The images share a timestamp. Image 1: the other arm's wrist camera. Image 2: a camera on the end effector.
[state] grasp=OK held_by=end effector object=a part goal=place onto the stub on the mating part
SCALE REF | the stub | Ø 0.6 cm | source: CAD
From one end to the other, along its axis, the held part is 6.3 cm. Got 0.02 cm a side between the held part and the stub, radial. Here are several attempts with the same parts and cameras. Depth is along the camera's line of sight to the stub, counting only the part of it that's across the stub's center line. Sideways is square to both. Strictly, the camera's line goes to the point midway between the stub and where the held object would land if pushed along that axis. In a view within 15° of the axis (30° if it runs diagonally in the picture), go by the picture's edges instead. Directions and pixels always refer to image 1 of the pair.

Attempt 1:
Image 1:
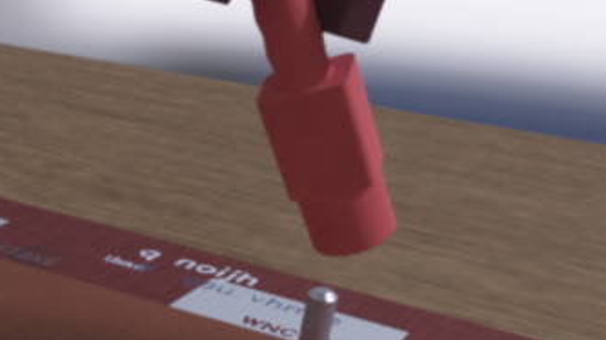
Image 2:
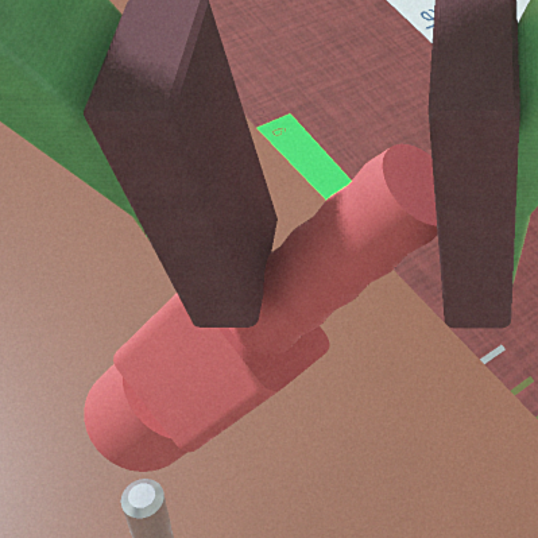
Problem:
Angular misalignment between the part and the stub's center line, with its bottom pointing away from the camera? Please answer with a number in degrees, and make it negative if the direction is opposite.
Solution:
18
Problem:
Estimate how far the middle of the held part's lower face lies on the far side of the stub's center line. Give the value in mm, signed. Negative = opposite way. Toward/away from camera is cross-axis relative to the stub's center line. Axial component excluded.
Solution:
-4.8
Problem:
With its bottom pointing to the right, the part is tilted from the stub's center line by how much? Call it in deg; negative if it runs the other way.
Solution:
24
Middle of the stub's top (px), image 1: [323, 290]
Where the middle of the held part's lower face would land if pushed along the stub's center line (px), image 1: [338, 301]

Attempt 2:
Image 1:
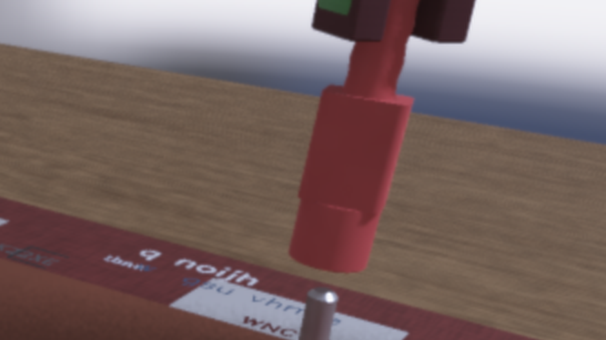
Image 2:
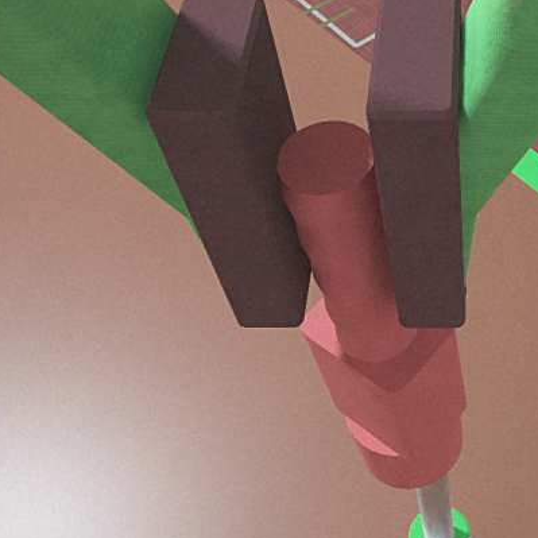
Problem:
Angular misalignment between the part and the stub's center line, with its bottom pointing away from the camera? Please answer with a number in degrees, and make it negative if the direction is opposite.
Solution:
-2
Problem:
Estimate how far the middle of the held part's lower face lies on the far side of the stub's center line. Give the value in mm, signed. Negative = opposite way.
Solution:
4.0
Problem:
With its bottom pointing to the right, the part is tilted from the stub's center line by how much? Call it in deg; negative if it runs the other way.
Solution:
-2
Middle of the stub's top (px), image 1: [323, 290]
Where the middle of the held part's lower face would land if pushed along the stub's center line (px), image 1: [321, 283]

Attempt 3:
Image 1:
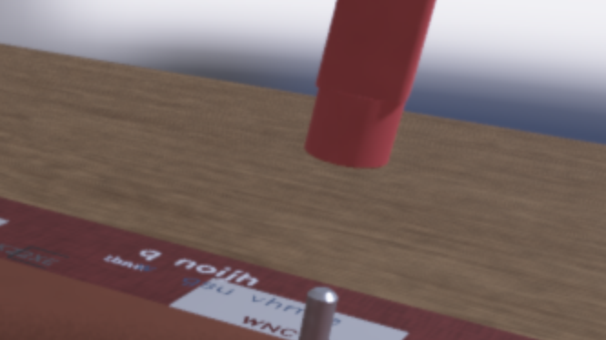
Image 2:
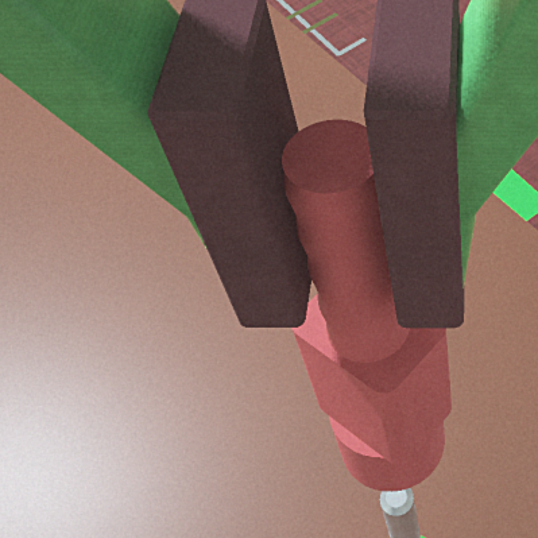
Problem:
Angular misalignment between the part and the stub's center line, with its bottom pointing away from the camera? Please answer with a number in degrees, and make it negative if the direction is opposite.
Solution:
3
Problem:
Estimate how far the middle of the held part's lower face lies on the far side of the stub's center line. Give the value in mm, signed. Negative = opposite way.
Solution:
-0.8
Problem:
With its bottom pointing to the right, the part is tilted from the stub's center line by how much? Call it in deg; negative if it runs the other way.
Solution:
-3
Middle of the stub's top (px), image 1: [323, 290]
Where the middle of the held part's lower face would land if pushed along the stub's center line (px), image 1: [317, 290]

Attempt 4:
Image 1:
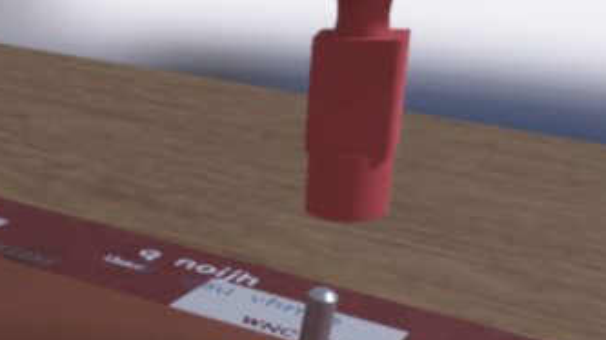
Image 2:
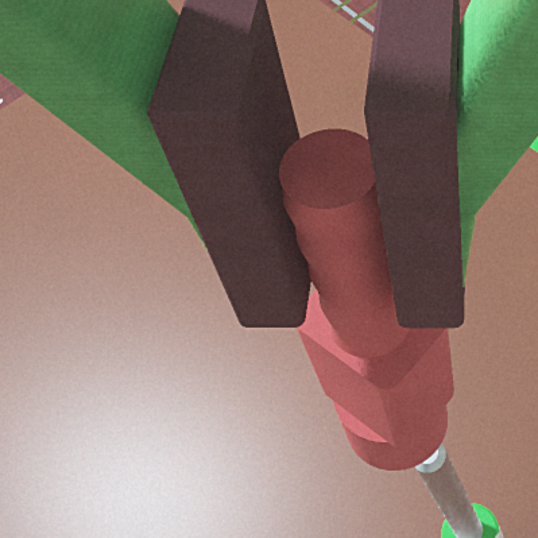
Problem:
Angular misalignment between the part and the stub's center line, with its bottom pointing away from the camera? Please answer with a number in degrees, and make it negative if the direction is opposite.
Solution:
3
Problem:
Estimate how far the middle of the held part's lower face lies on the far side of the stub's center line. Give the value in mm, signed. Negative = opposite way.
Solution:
1.4
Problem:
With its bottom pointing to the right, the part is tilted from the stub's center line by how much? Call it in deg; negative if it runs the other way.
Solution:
6
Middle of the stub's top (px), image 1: [323, 290]
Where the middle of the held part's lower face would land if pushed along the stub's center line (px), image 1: [328, 288]

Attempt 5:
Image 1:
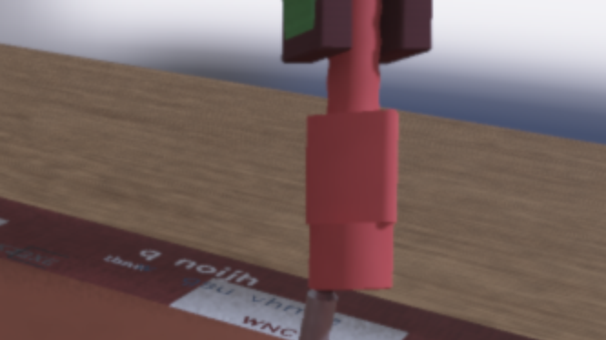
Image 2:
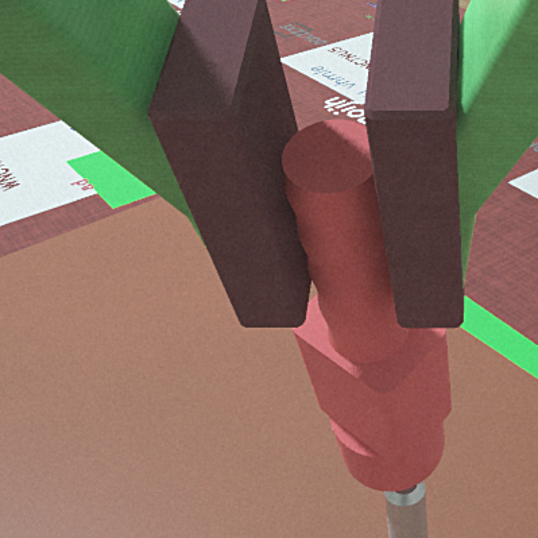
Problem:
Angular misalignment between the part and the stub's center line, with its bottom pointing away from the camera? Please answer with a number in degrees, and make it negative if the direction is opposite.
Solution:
-17
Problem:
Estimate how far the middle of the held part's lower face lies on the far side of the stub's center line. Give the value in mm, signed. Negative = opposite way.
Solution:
-3.7
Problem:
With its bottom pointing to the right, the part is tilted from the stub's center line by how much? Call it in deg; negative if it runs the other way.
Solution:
11
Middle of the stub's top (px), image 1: [323, 290]
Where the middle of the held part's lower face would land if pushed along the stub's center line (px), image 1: [347, 301]
